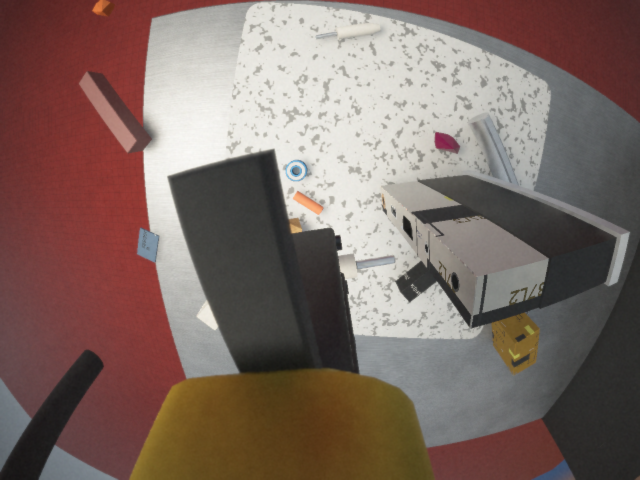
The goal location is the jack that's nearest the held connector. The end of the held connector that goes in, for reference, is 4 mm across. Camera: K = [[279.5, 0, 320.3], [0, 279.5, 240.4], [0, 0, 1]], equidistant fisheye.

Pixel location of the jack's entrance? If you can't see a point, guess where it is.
(426, 248)

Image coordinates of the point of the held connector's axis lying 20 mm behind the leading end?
(351, 265)

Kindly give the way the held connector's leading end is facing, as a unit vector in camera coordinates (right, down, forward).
[0.99, -0.15, -0.06]

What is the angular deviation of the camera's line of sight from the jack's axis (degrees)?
72 deg

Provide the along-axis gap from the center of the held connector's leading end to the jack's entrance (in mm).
17 mm

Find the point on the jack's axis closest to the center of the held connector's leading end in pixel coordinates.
(392, 254)

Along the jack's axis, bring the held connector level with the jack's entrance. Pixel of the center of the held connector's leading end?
(430, 252)

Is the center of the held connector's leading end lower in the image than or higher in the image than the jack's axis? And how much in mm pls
Lower, 2 mm

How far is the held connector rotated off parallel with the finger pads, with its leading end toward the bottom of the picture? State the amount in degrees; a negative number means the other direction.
0

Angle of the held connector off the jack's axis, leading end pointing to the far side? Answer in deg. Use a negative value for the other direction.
0

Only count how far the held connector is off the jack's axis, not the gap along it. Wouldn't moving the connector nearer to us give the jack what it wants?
No

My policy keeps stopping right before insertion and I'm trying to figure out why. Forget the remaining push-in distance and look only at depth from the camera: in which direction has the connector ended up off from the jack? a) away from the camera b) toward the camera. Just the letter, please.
b
